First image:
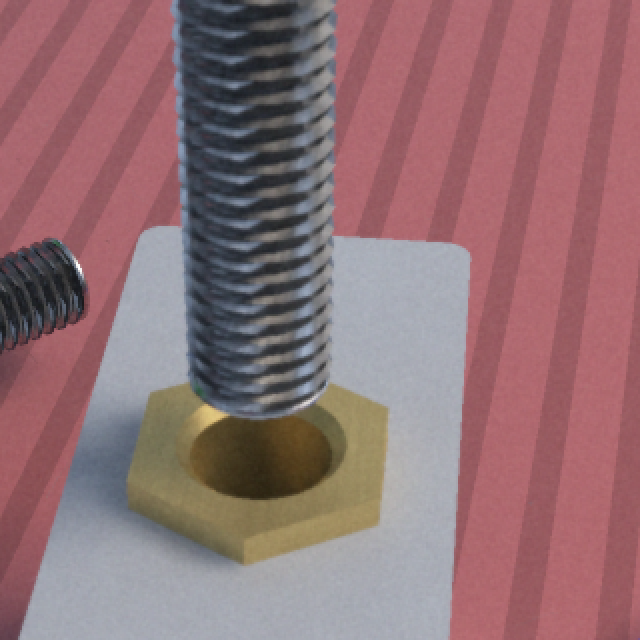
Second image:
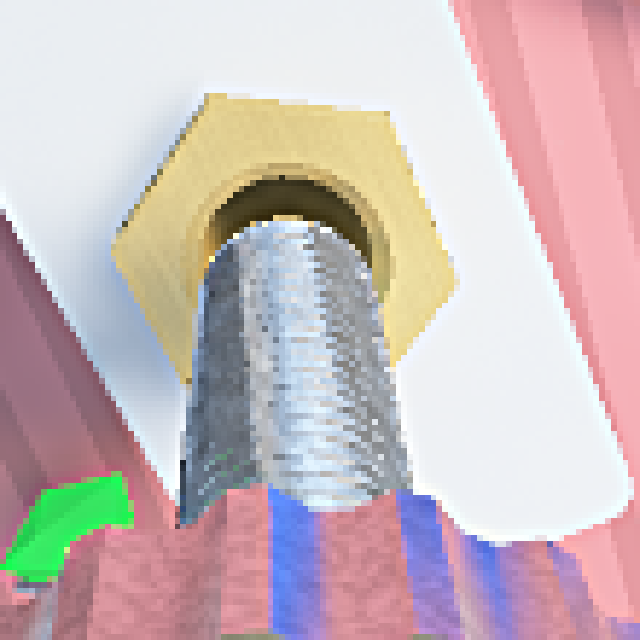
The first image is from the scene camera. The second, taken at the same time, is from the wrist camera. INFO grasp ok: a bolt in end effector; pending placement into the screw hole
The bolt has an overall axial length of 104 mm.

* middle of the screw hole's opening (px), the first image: (261, 443)
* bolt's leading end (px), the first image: (260, 378)
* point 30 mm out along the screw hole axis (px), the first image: (258, 266)
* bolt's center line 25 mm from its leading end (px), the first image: (257, 223)
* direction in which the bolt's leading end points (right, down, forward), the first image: [-0.02, 0.76, 0.65]
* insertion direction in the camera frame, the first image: [-0.02, 0.76, 0.65]
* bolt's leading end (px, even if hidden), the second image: (288, 304)
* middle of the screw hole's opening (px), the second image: (287, 268)
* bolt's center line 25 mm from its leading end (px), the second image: (292, 397)
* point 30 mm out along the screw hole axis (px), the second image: (291, 369)
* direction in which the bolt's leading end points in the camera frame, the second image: [-0.08, -0.54, 0.84]
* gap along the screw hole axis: 0.0116 m
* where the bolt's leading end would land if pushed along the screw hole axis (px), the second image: (287, 269)
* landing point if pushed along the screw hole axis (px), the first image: (261, 443)
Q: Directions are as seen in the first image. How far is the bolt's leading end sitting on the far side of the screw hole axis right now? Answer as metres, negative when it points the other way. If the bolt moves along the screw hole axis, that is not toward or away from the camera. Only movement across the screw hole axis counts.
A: 0.0000
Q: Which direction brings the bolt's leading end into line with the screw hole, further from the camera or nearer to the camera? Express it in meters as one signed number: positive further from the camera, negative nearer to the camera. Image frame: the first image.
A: 0.0000
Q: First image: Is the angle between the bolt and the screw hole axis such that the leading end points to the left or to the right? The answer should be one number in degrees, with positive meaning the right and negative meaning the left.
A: 0
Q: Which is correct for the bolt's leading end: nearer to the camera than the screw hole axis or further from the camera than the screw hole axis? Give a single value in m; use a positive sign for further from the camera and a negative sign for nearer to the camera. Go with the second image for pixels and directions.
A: 0.0000
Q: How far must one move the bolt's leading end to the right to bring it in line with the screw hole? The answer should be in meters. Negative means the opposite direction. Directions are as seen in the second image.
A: 0.0000
